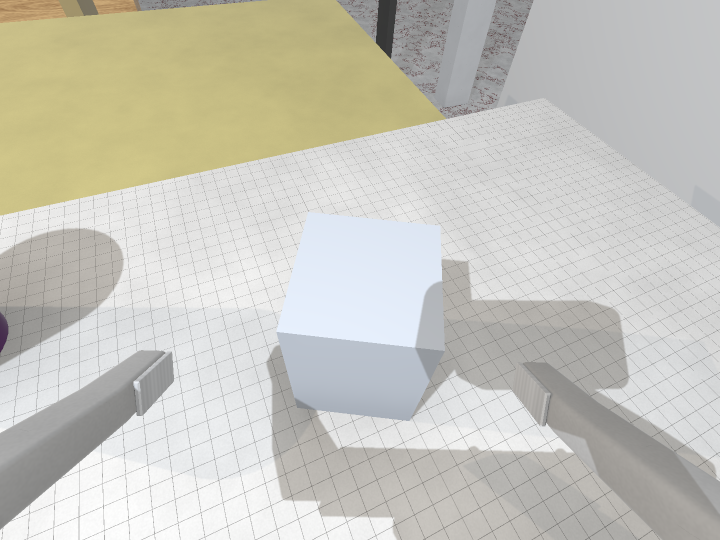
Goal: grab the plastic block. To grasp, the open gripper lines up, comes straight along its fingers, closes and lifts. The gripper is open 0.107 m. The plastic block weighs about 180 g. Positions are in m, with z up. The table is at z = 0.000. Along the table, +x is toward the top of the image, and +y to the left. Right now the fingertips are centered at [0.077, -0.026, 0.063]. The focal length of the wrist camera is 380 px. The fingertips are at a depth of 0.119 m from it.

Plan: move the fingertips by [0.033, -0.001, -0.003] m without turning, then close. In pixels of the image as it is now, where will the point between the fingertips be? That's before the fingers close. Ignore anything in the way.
[349, 289]

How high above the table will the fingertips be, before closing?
0.060 m

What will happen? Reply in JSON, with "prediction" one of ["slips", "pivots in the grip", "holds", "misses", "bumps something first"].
{"prediction": "holds"}

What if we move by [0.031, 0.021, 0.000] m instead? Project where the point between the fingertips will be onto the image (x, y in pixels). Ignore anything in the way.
[289, 288]

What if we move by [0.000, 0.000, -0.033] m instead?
[344, 405]

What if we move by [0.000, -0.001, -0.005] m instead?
[348, 376]

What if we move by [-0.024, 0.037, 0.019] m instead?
[188, 435]
